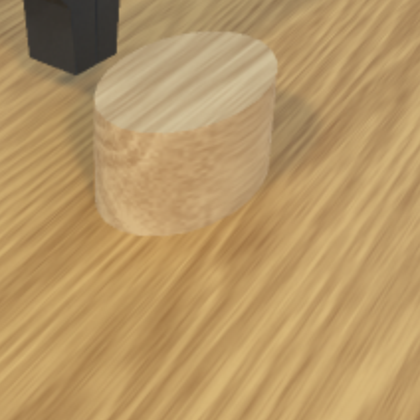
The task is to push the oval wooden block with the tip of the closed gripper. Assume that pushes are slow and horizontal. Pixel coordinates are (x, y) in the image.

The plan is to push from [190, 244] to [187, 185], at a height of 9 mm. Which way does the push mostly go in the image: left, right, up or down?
up

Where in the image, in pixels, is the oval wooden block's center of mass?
[186, 128]

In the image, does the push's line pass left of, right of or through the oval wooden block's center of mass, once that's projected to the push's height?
Through it

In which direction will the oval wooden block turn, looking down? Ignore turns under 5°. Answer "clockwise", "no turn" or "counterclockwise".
no turn
